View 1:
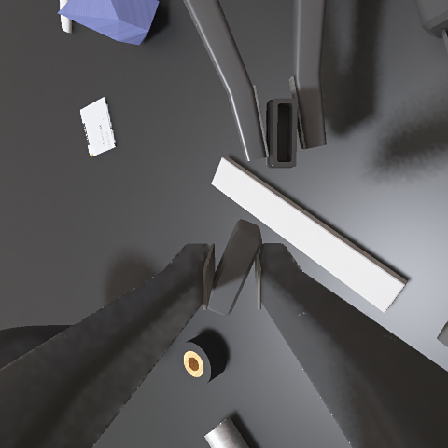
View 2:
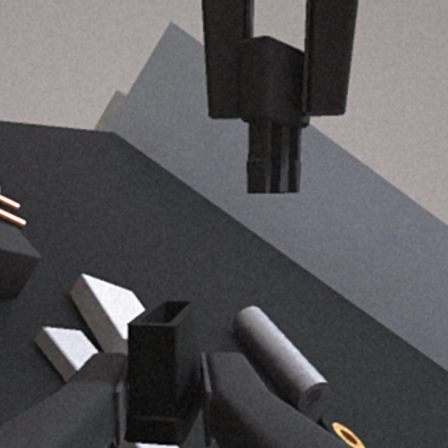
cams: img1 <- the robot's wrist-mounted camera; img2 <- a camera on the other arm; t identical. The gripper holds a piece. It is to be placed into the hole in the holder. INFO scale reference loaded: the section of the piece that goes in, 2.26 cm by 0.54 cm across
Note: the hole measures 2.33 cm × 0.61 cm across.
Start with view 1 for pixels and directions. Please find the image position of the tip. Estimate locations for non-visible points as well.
[235, 246]
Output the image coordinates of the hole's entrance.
[284, 133]
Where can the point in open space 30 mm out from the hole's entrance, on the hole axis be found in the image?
[293, 130]
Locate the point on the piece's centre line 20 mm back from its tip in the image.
[234, 260]
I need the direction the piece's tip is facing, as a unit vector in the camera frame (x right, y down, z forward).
[0.01, -0.20, 0.98]
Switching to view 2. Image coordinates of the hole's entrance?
[166, 311]
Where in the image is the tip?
[274, 193]
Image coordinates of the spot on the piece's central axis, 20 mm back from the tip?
[276, 112]
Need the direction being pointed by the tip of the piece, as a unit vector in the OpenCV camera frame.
[0.01, 0.97, 0.23]
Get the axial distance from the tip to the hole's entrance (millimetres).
23.7
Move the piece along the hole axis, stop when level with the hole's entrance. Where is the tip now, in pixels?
[272, 283]
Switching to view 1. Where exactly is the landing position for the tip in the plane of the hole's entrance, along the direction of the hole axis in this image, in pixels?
[236, 233]
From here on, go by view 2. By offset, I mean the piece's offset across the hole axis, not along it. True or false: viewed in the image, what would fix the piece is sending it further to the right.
False
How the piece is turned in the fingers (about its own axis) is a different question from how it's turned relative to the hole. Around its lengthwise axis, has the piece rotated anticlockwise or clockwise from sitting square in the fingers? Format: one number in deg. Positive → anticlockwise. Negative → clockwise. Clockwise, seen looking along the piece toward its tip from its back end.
-23
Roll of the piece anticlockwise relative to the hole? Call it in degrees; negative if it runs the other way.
-23
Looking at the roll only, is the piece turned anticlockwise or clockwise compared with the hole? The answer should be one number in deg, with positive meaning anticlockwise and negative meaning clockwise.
-23
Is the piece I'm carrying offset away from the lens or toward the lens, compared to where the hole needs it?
It's offset away from the lens.
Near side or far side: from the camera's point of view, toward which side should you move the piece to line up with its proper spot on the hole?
Near side
